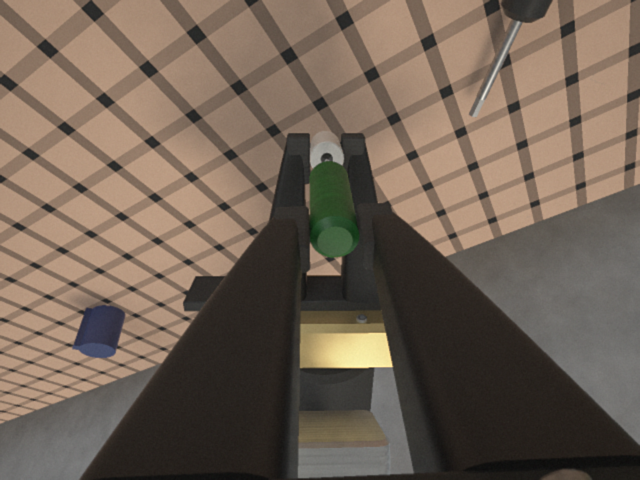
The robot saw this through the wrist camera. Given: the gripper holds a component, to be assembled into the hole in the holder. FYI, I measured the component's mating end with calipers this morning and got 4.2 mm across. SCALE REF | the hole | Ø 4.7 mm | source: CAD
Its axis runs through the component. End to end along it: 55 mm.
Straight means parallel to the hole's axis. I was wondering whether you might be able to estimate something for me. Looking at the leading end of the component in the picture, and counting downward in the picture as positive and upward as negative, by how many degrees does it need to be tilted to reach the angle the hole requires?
+9°
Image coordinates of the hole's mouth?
(326, 158)
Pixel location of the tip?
(326, 159)
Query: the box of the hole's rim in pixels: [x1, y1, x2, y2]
[320, 152, 333, 165]
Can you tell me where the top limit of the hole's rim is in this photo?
(326, 152)
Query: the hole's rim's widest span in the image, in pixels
13 px
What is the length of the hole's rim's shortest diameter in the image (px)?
12 px
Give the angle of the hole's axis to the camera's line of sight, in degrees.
13°
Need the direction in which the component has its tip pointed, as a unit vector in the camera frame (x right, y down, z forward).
[-0.02, -0.55, 0.83]
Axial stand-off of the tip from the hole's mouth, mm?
Can't tell exactly from nearly end-on: about 0 to 12 mm. A look from the side would settle it.
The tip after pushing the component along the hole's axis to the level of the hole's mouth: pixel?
(326, 159)
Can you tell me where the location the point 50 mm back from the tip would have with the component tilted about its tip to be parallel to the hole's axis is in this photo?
(332, 203)
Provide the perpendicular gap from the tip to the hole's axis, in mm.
0.2 mm
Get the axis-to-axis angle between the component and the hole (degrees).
9°
